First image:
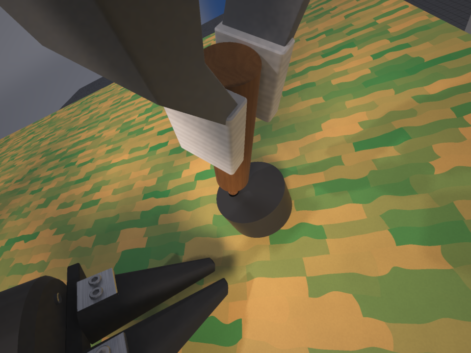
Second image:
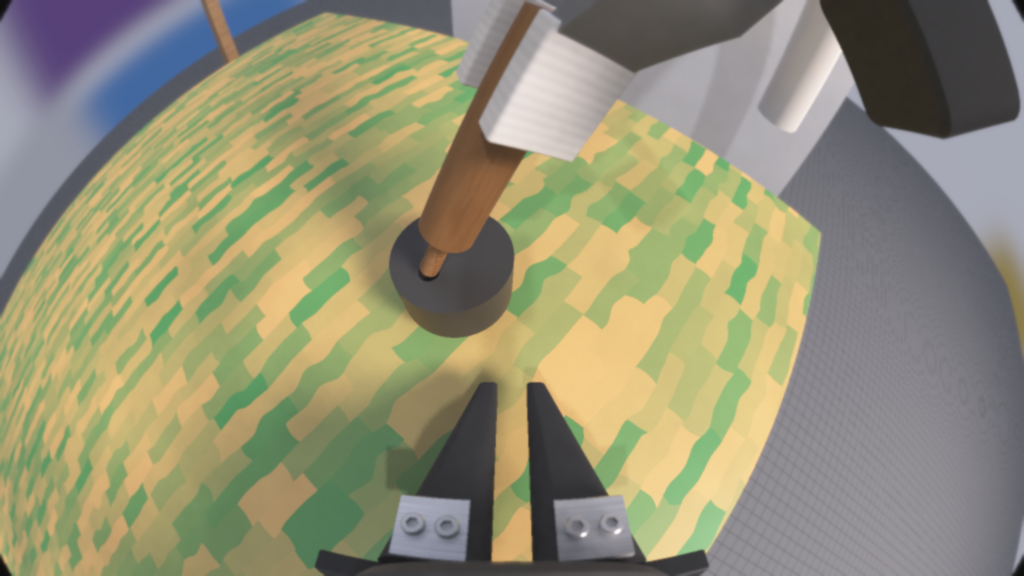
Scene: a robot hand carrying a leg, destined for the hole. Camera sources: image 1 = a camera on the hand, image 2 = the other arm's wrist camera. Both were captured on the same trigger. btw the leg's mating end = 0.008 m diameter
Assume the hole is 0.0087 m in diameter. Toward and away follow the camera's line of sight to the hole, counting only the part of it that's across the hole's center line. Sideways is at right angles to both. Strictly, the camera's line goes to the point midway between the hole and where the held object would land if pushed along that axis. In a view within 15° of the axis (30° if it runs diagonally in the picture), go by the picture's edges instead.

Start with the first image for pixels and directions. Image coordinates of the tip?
(233, 190)
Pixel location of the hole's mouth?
(233, 191)
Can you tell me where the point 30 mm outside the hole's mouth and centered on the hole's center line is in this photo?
(215, 167)
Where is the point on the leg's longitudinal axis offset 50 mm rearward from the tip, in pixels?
(231, 154)
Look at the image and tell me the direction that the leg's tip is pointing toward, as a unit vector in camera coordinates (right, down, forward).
[0.01, 0.43, 0.90]
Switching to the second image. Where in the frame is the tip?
(428, 268)
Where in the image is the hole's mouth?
(428, 272)
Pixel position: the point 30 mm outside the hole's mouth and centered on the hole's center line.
(414, 225)
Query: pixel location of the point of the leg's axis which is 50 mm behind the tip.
(476, 171)
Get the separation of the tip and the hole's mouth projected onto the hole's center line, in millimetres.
2.3 mm
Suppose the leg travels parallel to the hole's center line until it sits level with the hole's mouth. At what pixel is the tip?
(429, 272)
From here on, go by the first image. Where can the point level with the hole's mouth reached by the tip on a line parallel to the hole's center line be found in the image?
(234, 191)
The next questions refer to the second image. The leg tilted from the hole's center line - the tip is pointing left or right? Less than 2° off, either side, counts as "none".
Left
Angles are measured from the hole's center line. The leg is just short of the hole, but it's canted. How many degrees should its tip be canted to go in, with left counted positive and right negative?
-26°
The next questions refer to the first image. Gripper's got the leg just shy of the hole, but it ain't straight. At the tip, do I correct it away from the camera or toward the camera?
Toward
